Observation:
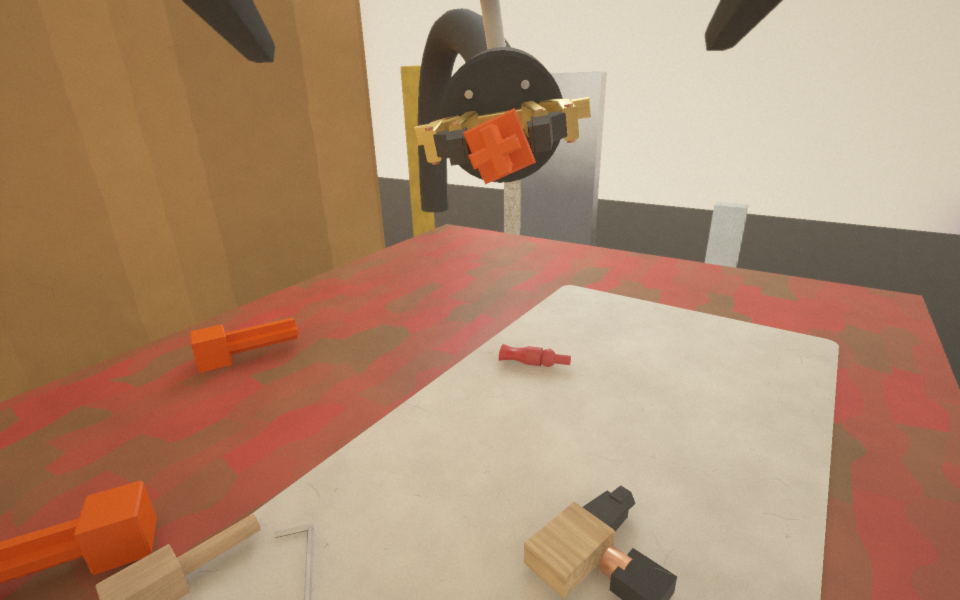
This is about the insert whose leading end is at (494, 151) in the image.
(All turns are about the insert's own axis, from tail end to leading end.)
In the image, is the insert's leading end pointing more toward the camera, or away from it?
Toward

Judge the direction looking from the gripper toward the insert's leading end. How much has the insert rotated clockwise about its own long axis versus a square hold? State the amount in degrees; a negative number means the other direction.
+15

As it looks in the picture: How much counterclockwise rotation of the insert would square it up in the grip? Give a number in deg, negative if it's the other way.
-15

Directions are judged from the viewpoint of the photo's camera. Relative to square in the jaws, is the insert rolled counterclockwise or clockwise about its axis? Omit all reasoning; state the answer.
Counterclockwise
